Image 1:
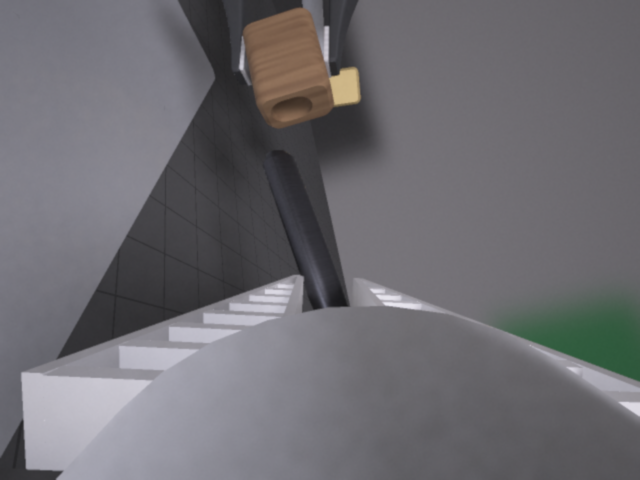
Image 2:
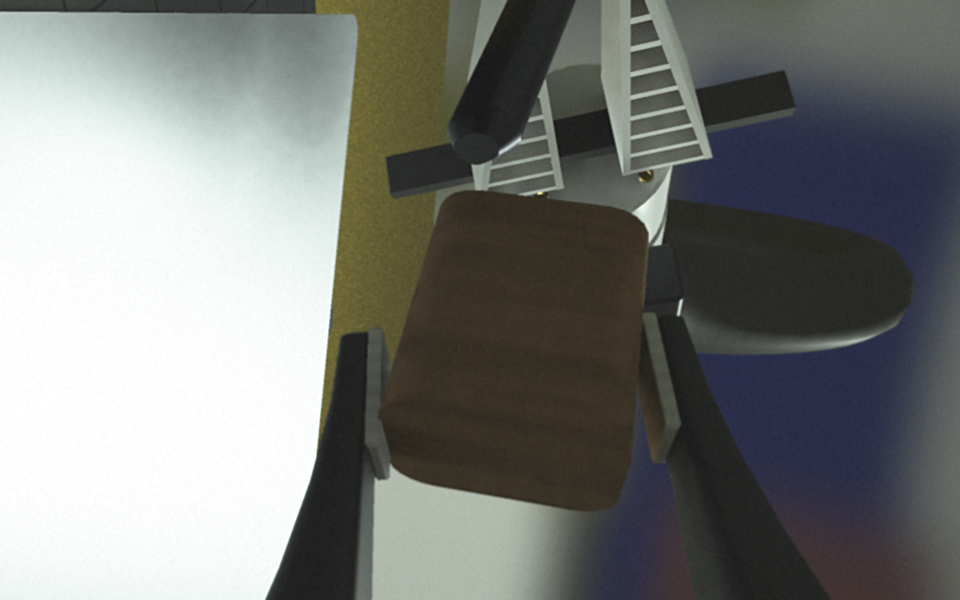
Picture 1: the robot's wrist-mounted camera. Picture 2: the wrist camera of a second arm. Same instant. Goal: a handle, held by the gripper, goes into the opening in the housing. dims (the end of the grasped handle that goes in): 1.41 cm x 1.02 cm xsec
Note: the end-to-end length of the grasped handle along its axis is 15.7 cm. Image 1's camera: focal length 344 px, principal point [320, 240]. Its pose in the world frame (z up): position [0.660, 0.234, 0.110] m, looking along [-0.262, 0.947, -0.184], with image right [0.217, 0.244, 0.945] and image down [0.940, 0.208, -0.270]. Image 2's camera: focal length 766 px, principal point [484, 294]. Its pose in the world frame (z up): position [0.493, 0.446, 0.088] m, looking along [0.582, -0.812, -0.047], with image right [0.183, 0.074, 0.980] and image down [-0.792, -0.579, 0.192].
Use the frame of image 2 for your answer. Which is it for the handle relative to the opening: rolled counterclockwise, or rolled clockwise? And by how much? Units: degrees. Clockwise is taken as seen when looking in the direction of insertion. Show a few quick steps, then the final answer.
Across its leading end, its midline runs from [464, 136] to [488, 161]
Matched to the opening, that would run from [475, 135] to [476, 162]
So it's rolled about 40° clockwise
Answer: clockwise, 40 degrees

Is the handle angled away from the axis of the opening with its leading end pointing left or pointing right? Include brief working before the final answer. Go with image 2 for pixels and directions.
Leading end at [476, 149]
30 mm back along its center line: [525, 37]
If it were straight, that would be at [506, 40]
The difference has a component of 17.4 px right
At about 5.34 px/mm, that's 17.4 / 5.34 = 3.3 mm
Its back end leans asin(3.3 / 30) = 6° that way, so its leading end points left
Answer: left

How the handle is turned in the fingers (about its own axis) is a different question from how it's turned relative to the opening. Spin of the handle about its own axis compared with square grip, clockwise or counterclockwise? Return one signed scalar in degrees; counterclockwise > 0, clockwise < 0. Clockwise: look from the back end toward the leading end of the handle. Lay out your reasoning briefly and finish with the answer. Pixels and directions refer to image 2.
Across its leading end, its midline runs from [464, 136] to [488, 161]
Square in the fingers, that would run from [472, 135] to [480, 162]
So it's rolled about 29° clockwise
Answer: -29

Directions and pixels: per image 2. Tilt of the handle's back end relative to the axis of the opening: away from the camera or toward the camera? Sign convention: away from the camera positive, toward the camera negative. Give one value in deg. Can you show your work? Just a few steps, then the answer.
Leading end at [476, 149]
30 mm back along its center line: [525, 37]
If it were straight, that would be at [506, 40]
The difference has a component of 8.0 px toward the camera
At about 4.55 px/mm, that's 8.0 / 4.55 = 1.8 mm
Its back end leans asin(1.8 / 30) = 3° that way, so its leading end points away from the camera
Answer: -3

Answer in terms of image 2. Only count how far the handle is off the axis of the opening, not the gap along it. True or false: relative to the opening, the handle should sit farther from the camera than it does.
True

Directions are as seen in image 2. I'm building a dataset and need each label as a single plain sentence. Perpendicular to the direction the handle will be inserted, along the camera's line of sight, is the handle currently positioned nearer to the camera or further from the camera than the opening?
It is positioned nearer to the camera.

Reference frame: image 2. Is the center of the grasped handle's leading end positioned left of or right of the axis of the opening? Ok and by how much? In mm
left, 11.2 mm

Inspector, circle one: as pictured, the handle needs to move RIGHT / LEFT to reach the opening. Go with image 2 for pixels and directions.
Right
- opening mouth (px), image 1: [291, 109]
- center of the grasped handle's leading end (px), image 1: [275, 154]
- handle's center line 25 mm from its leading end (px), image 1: [295, 208]
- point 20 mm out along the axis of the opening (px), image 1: [301, 151]
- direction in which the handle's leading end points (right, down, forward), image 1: [-0.34, -0.91, 0.23]
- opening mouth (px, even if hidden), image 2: [525, 242]
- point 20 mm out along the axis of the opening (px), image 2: [544, 154]
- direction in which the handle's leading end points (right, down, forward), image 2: [-0.30, 0.79, -0.53]
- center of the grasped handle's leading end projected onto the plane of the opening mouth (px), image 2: [456, 221]
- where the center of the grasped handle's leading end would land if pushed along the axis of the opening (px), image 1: [268, 120]

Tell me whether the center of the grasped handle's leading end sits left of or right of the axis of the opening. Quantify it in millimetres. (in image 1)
left, 10.4 mm

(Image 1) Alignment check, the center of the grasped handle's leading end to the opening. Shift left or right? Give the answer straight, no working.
right

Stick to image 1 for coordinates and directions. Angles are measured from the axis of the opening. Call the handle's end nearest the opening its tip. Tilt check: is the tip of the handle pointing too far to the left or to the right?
left

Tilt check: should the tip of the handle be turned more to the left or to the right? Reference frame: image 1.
right
